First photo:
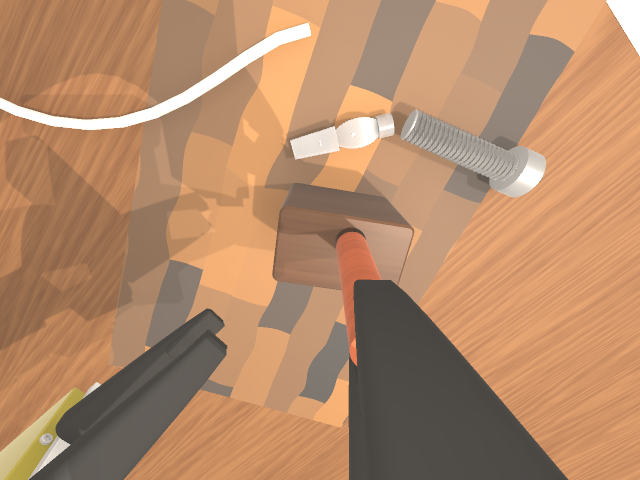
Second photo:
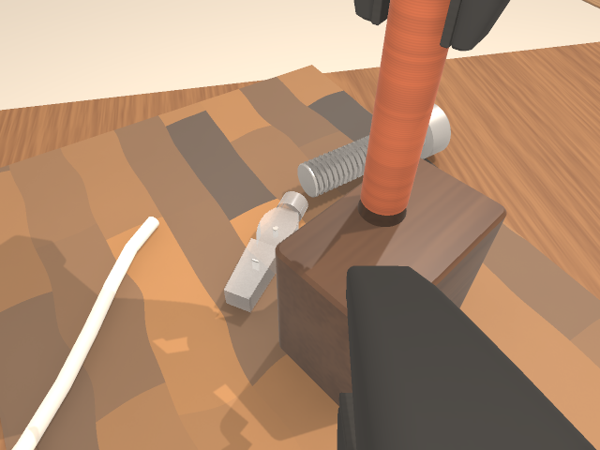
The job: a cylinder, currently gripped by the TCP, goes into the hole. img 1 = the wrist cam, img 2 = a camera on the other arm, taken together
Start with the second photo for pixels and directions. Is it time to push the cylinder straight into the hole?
Yes. It's lined up and straight, so push it straight in.
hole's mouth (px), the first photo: (350,242)
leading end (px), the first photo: (351,246)
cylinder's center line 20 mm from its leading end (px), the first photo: (355,263)
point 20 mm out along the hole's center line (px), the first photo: (354,258)
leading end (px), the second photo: (384,197)
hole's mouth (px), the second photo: (382,208)
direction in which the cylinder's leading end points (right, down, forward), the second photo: [0.00, 0.67, 0.74]
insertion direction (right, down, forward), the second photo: [0.00, 0.67, 0.74]
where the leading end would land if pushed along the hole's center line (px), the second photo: (382,208)
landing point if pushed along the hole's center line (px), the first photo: (350,242)
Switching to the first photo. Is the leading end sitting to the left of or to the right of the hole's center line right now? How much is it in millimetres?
0.0 mm
